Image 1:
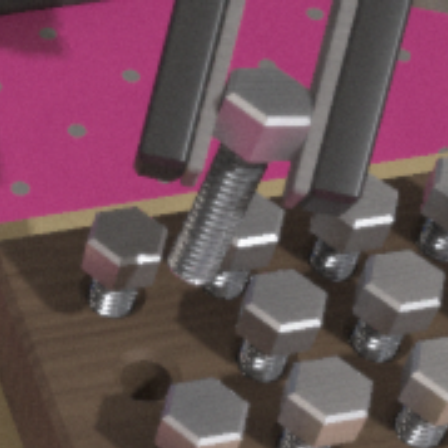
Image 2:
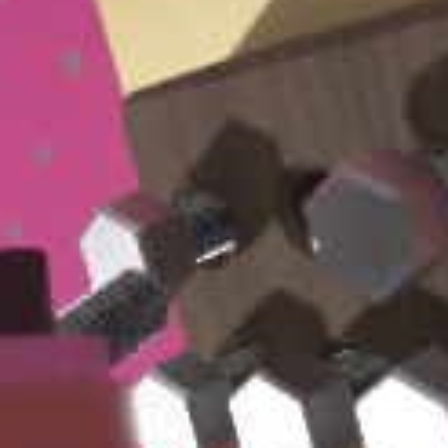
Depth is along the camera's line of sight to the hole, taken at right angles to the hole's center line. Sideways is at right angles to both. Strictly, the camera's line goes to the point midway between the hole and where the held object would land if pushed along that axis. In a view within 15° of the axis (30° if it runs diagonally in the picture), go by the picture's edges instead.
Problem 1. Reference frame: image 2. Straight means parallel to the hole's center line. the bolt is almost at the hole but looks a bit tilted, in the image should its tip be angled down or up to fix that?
its tip should be angled down.
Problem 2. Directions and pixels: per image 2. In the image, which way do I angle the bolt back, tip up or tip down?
Tip down
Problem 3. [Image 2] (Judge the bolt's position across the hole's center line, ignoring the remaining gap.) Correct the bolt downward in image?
No
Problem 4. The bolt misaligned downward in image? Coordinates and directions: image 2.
Yes
